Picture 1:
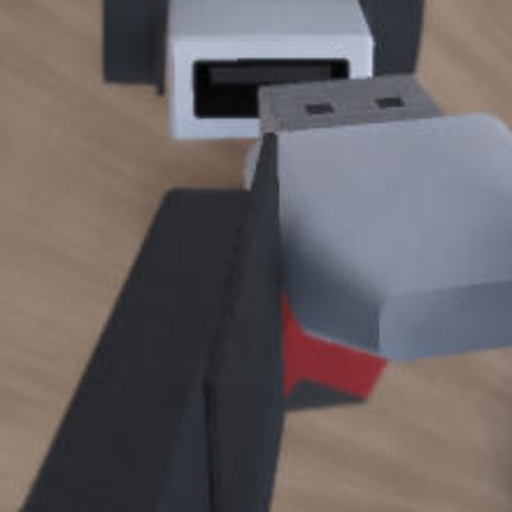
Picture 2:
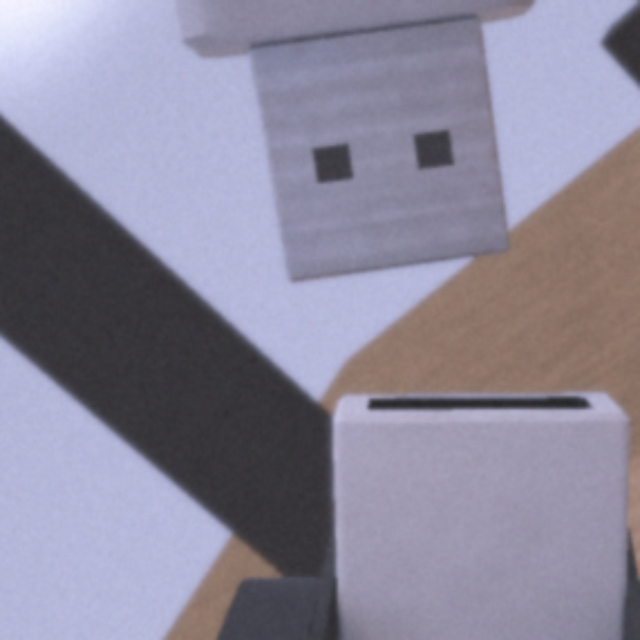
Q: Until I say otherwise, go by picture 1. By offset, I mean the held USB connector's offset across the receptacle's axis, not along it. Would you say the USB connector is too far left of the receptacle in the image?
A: No
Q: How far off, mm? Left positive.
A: -4.6 mm
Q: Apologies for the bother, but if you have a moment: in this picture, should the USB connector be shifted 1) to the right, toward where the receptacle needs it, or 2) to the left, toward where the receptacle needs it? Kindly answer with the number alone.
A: 2
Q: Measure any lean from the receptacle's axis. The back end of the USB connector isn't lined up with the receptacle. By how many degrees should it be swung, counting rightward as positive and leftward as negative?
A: -7°
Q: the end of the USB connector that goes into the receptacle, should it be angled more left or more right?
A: right
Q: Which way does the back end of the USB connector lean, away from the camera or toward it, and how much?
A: Away from the camera, 2 degrees.
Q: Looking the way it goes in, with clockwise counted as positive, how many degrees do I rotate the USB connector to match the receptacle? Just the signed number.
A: +2
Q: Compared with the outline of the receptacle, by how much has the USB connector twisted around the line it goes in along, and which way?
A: Anticlockwise, 2°.
